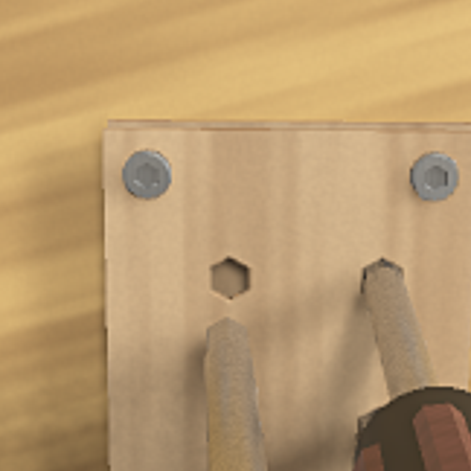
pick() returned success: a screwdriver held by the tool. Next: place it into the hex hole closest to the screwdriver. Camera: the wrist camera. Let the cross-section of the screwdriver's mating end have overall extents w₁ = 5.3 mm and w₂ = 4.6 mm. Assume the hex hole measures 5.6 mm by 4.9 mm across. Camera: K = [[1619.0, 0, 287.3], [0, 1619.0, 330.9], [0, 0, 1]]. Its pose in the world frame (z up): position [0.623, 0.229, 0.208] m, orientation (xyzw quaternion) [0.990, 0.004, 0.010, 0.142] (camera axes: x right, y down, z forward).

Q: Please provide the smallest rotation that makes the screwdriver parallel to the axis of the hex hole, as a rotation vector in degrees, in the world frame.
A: [1, -2, 0]
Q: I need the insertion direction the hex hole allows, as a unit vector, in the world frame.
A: [0.00, 0.00, -1.00]
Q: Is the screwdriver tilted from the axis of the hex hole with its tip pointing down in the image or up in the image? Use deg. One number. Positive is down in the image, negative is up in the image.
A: 1
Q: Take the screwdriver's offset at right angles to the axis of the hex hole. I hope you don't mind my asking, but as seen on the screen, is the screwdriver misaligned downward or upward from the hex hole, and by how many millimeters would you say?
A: Downward, 1.6 mm
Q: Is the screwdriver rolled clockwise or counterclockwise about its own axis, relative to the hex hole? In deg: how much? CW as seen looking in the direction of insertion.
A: 0°
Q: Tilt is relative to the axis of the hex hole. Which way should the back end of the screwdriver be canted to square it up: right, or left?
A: It should be canted left.
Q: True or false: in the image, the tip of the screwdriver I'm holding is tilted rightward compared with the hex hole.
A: False
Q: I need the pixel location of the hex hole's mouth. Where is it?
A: (229, 279)
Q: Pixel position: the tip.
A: (226, 338)
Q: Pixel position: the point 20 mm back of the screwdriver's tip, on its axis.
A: (231, 389)
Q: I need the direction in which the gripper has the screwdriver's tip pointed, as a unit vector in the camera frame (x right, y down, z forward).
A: [-0.06, -0.26, 0.96]
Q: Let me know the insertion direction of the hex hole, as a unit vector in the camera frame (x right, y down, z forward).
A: [-0.02, -0.28, 0.96]
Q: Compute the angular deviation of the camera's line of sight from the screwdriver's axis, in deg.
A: 16
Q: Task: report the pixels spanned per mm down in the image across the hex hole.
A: 7.6
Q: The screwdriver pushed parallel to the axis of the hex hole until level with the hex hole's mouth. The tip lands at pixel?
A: (229, 291)
